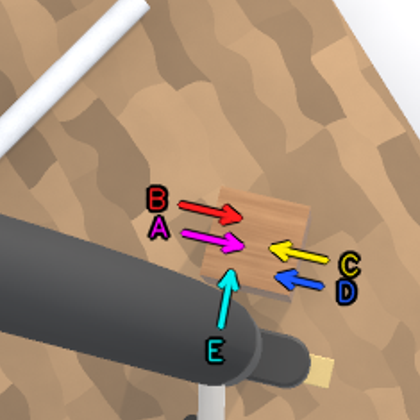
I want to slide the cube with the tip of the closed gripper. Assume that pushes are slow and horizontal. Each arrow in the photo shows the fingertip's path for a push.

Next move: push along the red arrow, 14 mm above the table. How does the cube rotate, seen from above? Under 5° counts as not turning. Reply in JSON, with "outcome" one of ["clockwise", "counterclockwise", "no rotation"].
{"outcome": "clockwise"}
